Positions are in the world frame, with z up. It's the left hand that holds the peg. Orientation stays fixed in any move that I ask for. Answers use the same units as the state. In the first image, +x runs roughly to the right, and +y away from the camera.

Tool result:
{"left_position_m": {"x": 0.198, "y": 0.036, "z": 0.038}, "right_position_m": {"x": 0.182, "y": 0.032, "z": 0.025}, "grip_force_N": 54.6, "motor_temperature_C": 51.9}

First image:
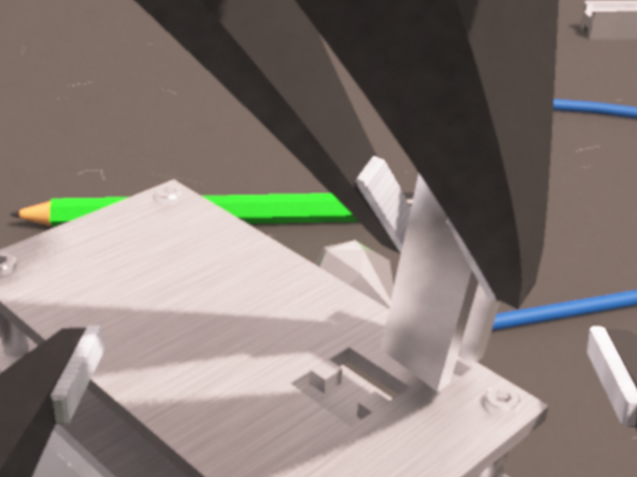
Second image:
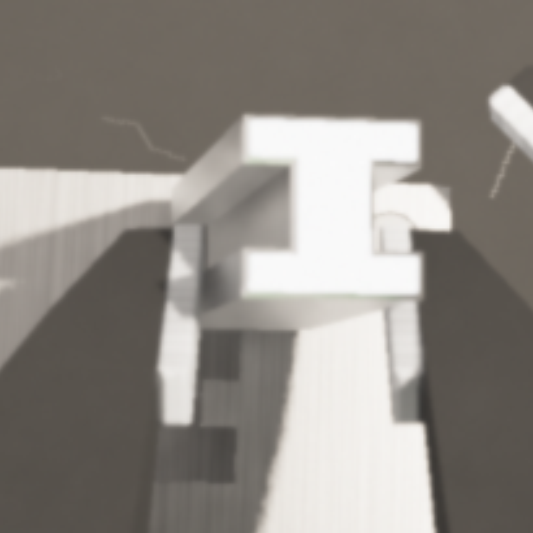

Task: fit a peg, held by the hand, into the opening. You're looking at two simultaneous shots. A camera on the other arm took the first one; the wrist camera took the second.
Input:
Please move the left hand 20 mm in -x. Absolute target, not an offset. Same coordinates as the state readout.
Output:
{"x": 0.178, "y": 0.036, "z": 0.038}
